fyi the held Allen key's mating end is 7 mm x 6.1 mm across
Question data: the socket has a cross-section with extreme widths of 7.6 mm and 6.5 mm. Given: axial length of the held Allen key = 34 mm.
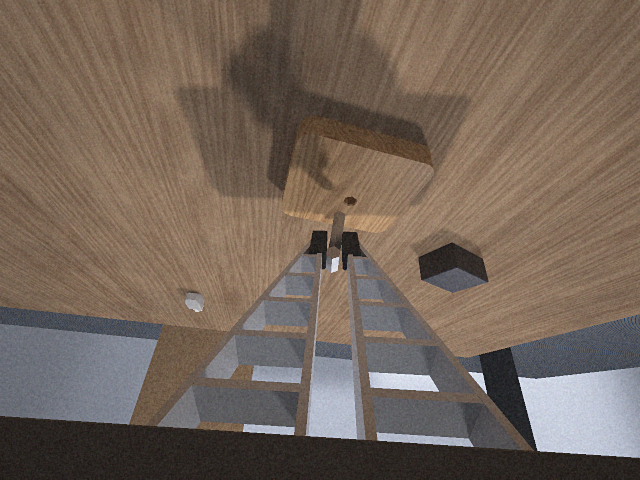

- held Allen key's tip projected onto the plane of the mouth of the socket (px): x=340, y=199
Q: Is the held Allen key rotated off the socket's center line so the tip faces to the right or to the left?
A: right
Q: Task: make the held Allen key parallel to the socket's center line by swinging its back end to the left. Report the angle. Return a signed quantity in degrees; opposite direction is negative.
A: -5
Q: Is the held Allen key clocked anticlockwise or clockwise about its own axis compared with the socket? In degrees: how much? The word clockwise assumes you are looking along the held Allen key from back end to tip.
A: Unclear from this view: somewhere between 12° clockwise and 19° anticlockwise. A closer look or another angle would help.
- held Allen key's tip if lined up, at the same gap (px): x=349, y=216
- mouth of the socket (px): x=350, y=201
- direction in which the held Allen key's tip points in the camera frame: [0.16, -0.83, 0.53]
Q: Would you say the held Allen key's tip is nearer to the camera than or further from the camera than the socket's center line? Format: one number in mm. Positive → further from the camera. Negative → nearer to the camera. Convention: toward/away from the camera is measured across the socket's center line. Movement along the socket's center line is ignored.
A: -2
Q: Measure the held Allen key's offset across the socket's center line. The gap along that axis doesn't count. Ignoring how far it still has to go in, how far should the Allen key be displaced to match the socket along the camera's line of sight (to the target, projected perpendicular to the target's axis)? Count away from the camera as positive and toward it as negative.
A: +2 mm
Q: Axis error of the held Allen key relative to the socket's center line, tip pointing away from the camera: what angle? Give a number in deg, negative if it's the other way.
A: 2
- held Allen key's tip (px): x=339, y=214
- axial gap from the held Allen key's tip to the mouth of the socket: 11 mm
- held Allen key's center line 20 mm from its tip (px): x=335, y=244
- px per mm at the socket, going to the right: 1.7
